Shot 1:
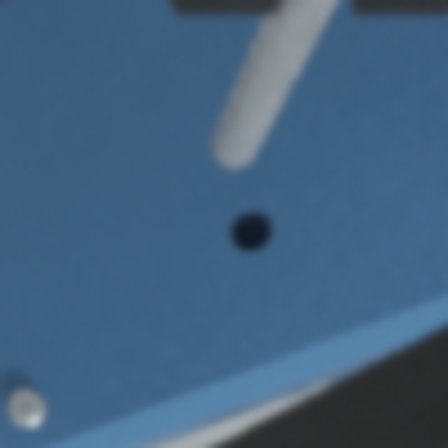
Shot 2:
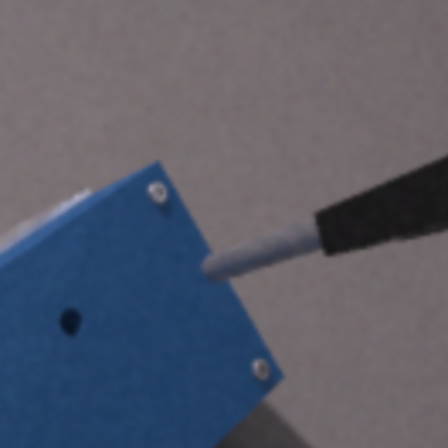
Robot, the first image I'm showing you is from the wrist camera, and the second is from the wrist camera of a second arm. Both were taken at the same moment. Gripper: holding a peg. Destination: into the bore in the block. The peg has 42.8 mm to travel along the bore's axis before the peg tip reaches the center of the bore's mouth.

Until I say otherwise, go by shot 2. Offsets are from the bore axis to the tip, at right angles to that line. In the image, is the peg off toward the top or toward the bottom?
Top

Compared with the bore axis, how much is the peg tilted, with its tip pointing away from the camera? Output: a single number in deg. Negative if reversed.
+10

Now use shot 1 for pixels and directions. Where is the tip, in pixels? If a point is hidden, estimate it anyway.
(232, 146)

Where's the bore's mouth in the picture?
(250, 229)

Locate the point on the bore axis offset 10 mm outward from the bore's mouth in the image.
(247, 211)

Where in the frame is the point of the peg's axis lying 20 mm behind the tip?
(262, 85)

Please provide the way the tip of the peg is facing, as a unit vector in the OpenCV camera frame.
[-0.18, 0.02, 0.98]

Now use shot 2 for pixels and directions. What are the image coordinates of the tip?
(213, 269)

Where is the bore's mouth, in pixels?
(72, 322)

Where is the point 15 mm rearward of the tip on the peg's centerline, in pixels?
(263, 252)

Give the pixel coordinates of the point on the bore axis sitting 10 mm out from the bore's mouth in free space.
(101, 313)

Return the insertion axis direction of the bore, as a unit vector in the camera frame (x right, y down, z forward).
[-0.56, 0.22, 0.80]

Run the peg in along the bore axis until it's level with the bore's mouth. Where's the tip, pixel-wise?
(72, 316)

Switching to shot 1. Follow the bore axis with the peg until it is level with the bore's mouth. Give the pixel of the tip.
(247, 238)
